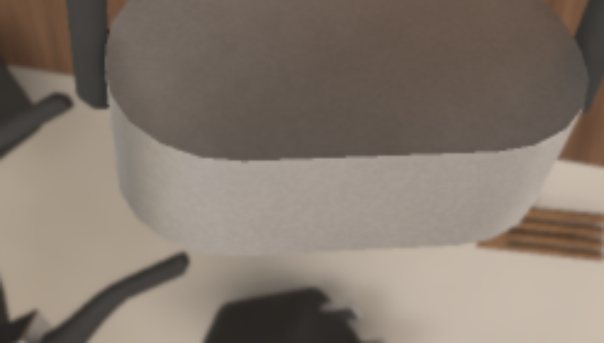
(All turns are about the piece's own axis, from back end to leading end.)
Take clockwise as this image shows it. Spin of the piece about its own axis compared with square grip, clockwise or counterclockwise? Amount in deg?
counterclockwise, 4.3 deg
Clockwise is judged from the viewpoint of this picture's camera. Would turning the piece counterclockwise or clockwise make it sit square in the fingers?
clockwise
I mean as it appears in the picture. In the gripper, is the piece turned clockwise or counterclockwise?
counterclockwise
